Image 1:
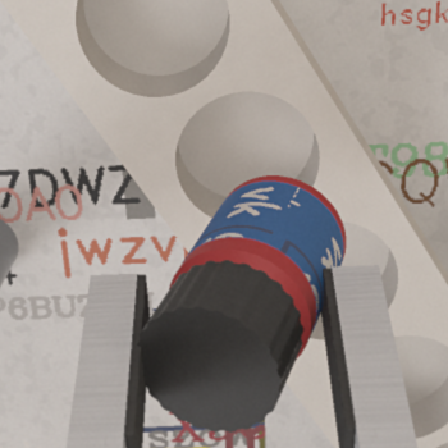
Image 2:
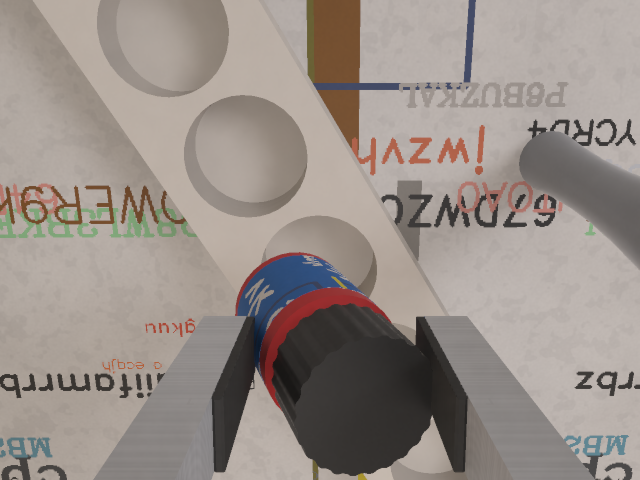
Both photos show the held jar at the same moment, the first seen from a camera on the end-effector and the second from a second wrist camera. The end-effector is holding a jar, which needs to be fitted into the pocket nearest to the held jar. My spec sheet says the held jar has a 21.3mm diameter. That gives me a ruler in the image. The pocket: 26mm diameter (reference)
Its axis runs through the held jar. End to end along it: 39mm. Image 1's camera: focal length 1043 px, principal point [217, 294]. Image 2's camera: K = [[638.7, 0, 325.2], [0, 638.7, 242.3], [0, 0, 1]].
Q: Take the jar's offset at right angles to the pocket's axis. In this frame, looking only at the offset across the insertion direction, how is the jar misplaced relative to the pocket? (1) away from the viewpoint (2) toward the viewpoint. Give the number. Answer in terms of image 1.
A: 1
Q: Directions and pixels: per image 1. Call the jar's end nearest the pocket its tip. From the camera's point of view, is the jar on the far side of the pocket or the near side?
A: The far side
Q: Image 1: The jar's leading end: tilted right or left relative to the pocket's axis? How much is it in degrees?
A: right, 18 deg
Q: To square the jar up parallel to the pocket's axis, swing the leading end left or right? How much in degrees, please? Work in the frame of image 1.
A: left, 18 deg
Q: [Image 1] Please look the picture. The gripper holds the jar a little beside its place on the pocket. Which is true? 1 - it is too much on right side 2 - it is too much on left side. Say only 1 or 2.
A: 1
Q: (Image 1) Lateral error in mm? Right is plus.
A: 5.0 mm
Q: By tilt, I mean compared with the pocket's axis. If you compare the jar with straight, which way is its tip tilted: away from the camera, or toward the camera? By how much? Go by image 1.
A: Toward the camera, 2 degrees
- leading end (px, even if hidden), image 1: [284, 229]
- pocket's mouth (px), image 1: [247, 161]
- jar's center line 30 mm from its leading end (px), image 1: [228, 332]
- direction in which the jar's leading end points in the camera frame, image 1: [0.31, -0.52, 0.79]
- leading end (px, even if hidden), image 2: [289, 304]
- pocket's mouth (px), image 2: [318, 271]
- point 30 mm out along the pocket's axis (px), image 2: [317, 332]
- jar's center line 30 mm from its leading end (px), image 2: [344, 375]
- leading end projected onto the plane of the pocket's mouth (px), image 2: [295, 260]
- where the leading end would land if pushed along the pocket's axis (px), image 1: [276, 173]
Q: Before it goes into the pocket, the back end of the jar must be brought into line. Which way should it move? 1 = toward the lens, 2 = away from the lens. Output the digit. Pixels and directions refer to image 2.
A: 2
